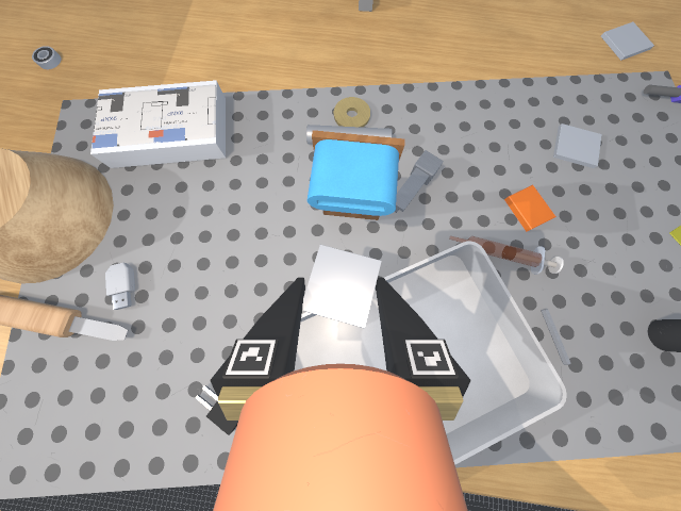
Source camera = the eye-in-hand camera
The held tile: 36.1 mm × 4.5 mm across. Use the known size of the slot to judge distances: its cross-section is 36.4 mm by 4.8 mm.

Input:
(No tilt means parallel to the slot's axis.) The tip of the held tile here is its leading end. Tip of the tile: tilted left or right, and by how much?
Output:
Right by 9.2°

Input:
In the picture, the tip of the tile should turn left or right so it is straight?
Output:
left

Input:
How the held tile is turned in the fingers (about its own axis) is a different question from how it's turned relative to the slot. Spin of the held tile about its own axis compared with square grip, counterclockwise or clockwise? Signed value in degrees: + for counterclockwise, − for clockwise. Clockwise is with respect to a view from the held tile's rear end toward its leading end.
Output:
-0.1

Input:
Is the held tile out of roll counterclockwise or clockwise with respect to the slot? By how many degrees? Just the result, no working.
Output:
0.0 degrees

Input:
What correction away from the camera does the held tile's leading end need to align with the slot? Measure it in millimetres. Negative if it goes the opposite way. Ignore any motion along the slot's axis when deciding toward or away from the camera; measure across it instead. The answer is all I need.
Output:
-16.5

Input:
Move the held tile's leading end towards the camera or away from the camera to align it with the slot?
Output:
towards

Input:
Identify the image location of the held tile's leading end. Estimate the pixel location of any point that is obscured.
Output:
(350, 253)

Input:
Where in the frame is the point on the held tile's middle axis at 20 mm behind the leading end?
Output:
(341, 286)

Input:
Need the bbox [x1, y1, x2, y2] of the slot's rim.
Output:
[317, 200, 385, 211]

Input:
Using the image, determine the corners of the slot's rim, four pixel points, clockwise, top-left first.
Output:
(317, 200), (385, 207), (384, 211), (317, 204)

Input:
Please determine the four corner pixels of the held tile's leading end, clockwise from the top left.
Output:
(320, 244), (381, 260), (380, 262), (320, 246)

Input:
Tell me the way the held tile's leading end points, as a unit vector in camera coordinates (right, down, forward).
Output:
[0.27, -0.93, 0.25]

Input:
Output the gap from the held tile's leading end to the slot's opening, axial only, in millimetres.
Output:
22.0

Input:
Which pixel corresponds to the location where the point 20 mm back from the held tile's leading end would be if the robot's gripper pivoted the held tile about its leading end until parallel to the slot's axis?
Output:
(346, 287)

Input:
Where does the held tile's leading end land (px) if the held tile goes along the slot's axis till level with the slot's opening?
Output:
(354, 217)

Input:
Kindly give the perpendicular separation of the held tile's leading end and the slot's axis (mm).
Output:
16.7
